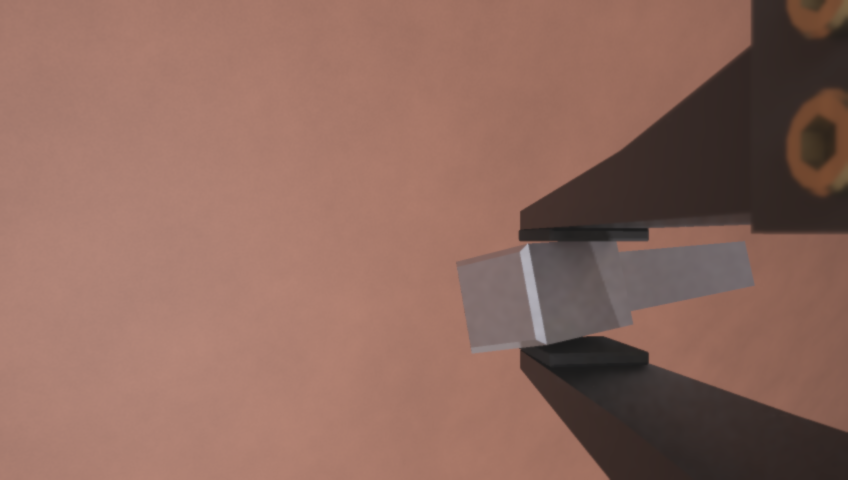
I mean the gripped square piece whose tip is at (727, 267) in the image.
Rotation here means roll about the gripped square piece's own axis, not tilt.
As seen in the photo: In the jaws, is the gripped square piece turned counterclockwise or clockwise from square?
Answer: Counterclockwise
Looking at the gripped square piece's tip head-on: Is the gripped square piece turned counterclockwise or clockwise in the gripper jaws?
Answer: Clockwise
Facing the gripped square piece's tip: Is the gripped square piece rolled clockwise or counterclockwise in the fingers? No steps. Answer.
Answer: Clockwise
